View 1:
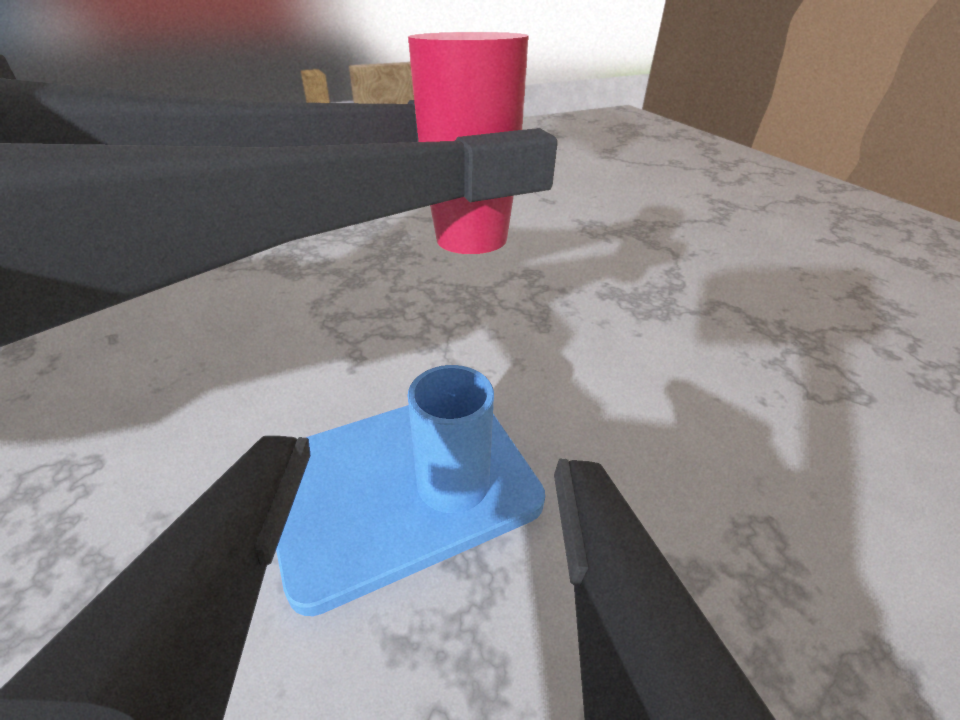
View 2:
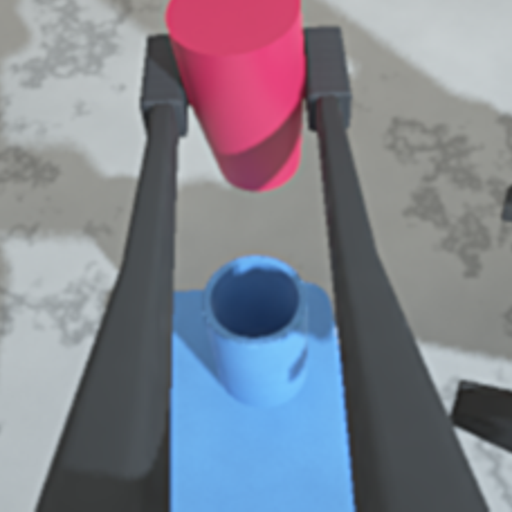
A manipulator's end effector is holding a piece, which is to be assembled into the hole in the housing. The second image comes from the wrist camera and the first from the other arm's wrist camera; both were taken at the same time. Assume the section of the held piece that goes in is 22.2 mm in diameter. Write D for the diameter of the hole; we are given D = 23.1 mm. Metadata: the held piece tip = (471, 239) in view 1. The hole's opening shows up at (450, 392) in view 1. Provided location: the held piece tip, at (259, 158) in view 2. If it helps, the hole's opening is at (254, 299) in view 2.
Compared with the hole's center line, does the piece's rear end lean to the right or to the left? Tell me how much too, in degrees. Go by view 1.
left, 1°

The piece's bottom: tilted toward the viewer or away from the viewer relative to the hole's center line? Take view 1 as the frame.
toward

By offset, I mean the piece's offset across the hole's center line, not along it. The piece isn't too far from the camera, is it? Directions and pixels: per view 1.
No, it isn't.

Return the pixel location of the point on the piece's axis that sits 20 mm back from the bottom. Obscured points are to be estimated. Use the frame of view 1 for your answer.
(470, 153)

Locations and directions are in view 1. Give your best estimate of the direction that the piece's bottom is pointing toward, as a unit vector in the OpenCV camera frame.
[0.01, 0.80, 0.60]

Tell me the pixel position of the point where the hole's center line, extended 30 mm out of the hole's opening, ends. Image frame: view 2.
(247, 238)

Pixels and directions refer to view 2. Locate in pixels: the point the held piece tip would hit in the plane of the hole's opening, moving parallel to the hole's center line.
(268, 282)

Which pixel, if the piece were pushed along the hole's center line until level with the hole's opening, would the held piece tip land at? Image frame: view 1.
(470, 395)

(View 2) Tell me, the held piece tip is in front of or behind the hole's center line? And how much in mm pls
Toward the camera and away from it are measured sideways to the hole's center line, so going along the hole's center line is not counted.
behind, 4.8 mm

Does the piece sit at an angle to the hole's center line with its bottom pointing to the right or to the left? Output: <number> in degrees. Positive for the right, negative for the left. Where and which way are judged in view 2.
4

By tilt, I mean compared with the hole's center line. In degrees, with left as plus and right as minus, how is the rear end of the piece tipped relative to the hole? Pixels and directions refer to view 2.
+4°
